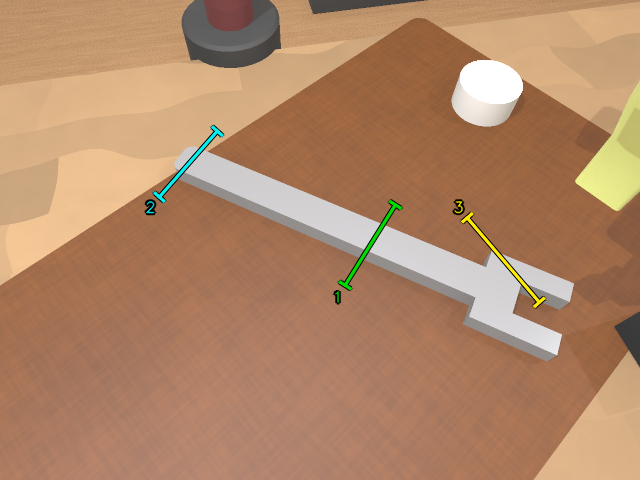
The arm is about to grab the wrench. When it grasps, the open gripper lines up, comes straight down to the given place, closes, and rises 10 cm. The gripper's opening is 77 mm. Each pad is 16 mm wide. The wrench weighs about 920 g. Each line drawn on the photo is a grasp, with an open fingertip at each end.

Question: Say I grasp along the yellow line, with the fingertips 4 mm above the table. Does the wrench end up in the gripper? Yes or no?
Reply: No
